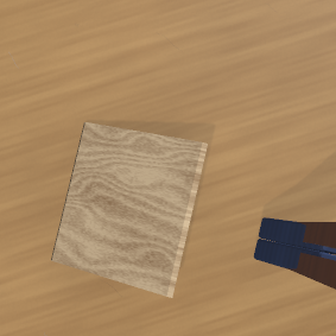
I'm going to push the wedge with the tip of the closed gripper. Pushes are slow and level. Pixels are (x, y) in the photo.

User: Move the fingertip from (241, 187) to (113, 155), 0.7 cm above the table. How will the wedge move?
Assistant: It slides, and turns counterclockwise by about 50° (seen from above).
